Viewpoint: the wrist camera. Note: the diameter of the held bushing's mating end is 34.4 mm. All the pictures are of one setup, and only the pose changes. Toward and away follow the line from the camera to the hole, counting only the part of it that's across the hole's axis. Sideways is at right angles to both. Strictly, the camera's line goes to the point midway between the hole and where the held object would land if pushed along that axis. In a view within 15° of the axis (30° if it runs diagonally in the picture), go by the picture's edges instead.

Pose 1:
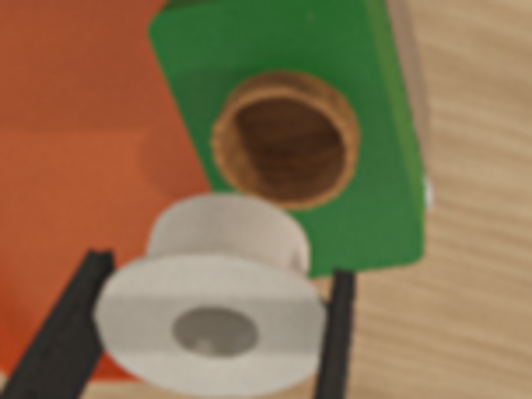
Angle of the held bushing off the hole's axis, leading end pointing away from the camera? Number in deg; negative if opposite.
-5.8

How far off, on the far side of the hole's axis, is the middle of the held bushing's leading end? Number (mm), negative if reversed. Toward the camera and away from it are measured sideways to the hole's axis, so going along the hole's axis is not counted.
-3.2

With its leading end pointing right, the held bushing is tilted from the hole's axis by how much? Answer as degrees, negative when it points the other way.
-6.7

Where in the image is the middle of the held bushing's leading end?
(230, 250)

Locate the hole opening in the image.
(283, 152)

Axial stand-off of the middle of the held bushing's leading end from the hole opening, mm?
48.2 mm

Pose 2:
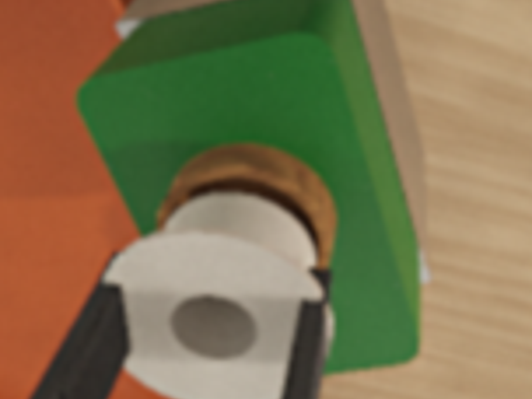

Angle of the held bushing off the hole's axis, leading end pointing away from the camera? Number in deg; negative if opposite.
0.0

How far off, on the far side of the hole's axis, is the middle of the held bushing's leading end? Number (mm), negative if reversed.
0.0

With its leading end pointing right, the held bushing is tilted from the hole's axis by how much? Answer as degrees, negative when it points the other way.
0.0

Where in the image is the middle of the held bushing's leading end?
(238, 258)

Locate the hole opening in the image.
(243, 242)

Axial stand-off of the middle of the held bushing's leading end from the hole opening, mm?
5.9 mm

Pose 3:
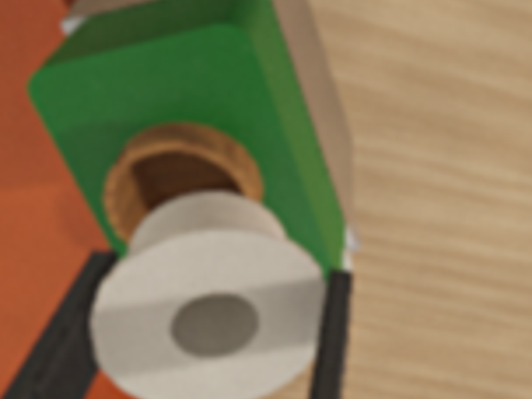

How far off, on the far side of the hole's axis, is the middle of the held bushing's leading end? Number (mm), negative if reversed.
-13.1

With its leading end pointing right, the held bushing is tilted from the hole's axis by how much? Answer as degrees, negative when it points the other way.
-12.3

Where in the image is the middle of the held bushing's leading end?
(209, 257)

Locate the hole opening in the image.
(181, 207)

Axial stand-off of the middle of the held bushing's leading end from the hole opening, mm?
32.2 mm

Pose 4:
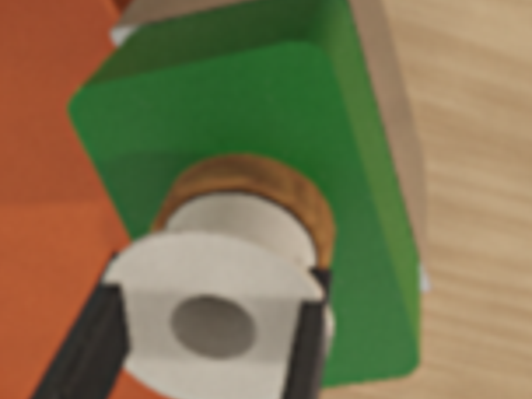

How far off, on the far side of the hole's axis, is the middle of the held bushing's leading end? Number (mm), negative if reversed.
-0.1

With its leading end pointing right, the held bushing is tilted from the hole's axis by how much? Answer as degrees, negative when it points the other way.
0.3

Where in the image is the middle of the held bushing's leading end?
(238, 258)

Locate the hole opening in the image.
(239, 254)

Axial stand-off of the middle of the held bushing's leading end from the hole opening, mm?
1.4 mm

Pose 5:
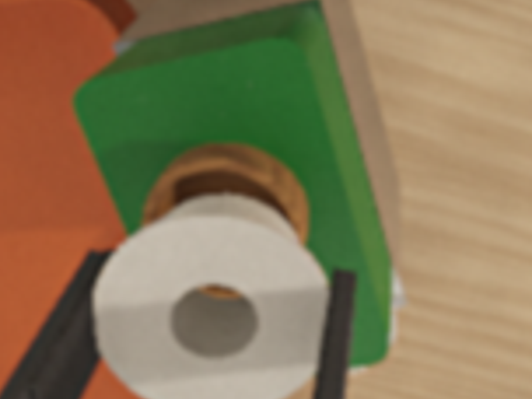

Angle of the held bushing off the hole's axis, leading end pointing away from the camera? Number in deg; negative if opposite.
5.0

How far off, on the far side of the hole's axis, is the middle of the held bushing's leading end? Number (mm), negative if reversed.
-4.7

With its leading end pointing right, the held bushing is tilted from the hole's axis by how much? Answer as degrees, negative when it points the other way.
-6.2

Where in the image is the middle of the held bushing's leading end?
(225, 264)

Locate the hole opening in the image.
(222, 233)

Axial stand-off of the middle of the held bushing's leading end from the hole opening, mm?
18.5 mm

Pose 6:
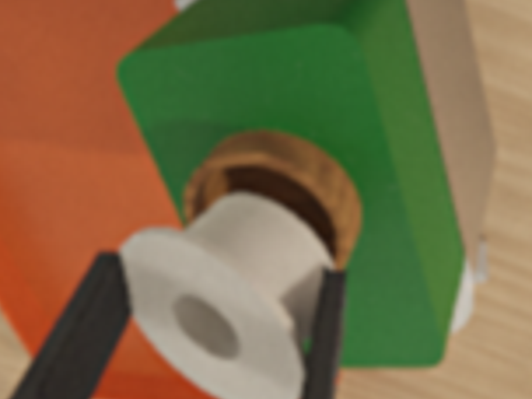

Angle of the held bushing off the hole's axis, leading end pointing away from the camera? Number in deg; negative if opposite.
-9.9

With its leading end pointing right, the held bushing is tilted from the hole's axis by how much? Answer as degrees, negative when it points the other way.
11.8

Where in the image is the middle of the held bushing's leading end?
(271, 259)

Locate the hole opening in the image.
(264, 229)

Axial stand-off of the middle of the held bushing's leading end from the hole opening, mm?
7.3 mm
